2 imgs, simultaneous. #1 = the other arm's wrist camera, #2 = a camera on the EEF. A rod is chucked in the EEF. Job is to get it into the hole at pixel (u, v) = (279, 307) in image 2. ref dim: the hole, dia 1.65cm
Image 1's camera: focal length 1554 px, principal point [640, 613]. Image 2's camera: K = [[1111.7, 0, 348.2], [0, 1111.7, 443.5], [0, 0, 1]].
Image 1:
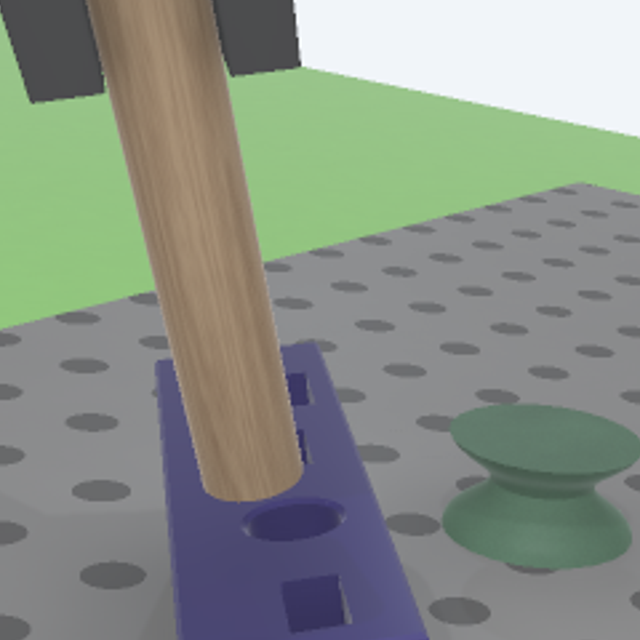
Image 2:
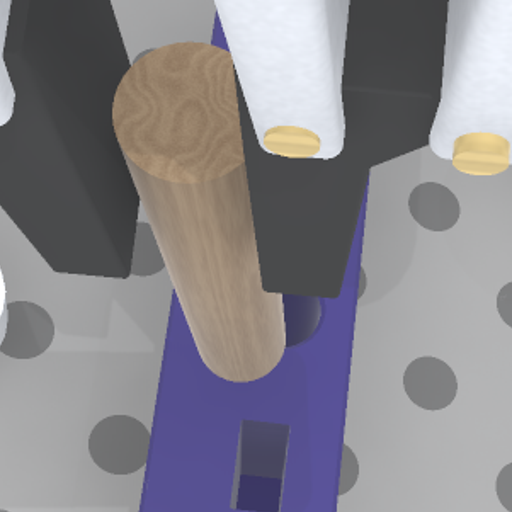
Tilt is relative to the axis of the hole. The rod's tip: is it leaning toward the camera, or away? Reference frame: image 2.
away

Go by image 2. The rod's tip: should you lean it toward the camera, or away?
toward

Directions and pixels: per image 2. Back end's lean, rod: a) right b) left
b

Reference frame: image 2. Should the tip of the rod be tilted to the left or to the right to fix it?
The tip should be tilted to the left.

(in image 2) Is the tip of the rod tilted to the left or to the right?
The tip is tilted to the right.

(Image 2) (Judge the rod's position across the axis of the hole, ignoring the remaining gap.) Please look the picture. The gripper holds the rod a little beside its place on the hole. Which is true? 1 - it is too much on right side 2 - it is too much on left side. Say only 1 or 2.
2

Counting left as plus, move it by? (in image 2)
-6.9 mm

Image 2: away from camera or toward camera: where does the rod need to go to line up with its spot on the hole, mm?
away from camera, 13.4 mm
